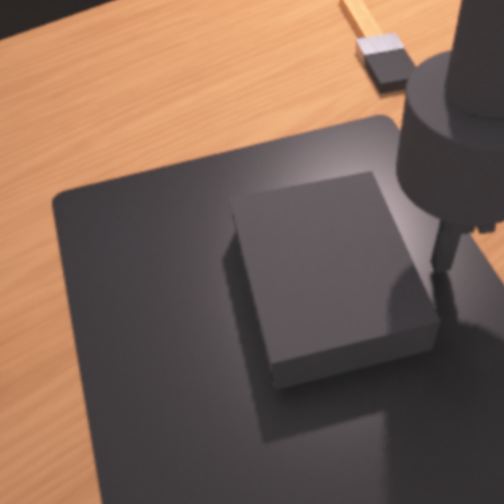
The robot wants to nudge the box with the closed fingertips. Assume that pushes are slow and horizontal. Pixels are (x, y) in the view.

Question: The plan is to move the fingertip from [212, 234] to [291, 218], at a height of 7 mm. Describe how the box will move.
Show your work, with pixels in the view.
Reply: In the view, it goes mostly right.
The center of mass is at [327, 271]. Projected to the push's height, it's at [327, 281].
The push's line passes above the center of mass.
Pushing right, above the center of mass, turns it clockwise.
Answer: It slides, and turns clockwise by about 25° (seen from above).
